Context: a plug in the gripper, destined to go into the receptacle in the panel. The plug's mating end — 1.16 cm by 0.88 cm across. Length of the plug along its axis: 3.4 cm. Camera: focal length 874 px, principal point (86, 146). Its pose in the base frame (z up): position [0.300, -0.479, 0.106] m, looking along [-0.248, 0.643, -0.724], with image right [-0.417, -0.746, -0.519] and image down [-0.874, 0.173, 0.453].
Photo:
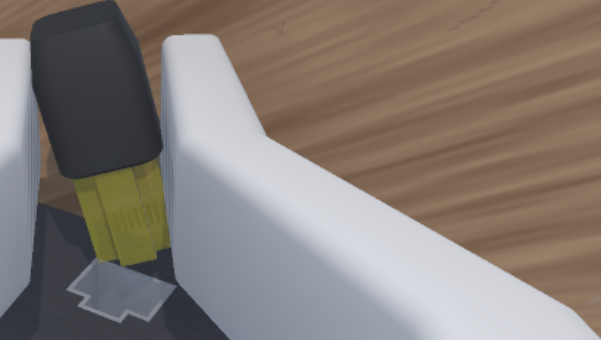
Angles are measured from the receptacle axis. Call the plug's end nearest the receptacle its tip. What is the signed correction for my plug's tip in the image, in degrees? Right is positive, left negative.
-14.1°

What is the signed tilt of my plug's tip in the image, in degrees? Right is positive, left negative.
14.1°

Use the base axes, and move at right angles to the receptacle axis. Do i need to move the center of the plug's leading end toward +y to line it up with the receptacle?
yes

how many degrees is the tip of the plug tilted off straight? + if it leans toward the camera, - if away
+6.1°

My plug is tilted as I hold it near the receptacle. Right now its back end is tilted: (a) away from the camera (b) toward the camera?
a

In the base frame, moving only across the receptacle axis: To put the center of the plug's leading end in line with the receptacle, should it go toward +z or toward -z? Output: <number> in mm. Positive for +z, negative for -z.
3

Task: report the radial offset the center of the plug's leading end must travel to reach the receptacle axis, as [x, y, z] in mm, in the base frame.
[0.6, 1.1, 2.7]

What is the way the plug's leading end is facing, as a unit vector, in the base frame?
[-0.98, 0.21, -0.03]

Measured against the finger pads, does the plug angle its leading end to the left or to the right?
right

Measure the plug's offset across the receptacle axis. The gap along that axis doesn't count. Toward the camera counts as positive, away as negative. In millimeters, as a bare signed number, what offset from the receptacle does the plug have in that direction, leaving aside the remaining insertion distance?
-2

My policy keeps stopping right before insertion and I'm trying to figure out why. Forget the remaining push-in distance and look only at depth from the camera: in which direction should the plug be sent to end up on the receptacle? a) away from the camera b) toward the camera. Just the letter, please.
b

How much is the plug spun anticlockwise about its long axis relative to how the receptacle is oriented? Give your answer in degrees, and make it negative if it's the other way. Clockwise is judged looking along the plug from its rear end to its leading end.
31.2

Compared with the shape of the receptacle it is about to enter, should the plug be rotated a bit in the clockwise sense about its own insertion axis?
Yes

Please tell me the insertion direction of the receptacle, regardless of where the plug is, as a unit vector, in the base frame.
[-0.89, 0.46, 0.00]

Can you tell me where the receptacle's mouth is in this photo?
(121, 288)

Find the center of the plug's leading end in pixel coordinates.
(138, 243)

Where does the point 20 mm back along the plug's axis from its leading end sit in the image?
(102, 119)

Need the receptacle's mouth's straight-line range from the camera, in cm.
12.9 cm

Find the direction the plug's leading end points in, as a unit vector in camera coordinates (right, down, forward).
[0.26, 0.88, 0.40]

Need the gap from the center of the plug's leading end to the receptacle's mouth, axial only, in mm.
7

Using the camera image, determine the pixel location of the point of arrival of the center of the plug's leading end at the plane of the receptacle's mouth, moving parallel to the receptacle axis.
(138, 280)

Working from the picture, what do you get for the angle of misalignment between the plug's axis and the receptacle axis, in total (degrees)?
15.3
